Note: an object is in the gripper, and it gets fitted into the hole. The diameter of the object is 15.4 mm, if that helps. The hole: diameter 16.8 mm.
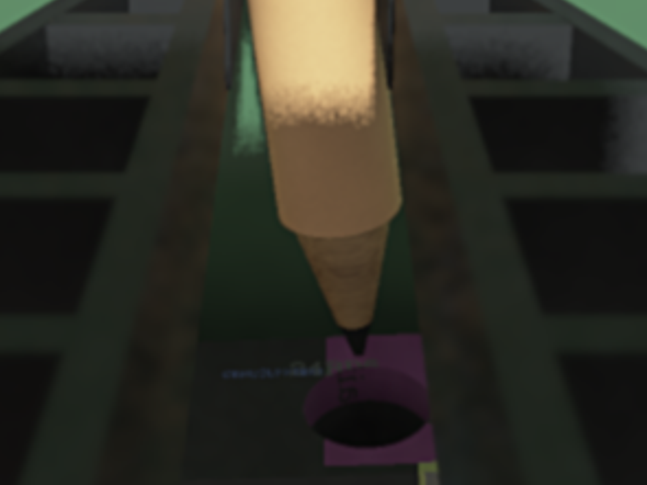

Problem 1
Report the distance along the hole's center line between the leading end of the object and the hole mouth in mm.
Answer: 7.3 mm

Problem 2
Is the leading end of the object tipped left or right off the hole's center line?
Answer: Right

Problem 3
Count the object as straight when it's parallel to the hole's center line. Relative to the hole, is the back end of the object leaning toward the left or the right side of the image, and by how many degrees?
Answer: Toward the left side, 4 degrees

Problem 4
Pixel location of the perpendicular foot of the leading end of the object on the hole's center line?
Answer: (365, 358)

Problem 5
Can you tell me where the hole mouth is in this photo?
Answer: (367, 405)

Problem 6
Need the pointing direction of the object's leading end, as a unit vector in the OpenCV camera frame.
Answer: [0.12, 0.94, 0.31]

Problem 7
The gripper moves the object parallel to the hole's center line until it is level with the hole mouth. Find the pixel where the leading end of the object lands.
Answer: (361, 400)

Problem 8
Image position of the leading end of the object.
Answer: (359, 353)

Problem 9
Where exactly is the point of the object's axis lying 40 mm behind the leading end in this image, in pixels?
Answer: (322, 72)

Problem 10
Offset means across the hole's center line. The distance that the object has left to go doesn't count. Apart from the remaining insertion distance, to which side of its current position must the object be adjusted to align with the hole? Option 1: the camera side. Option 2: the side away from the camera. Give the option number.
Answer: 1

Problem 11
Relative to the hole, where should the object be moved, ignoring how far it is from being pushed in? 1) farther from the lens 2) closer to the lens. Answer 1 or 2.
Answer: 2
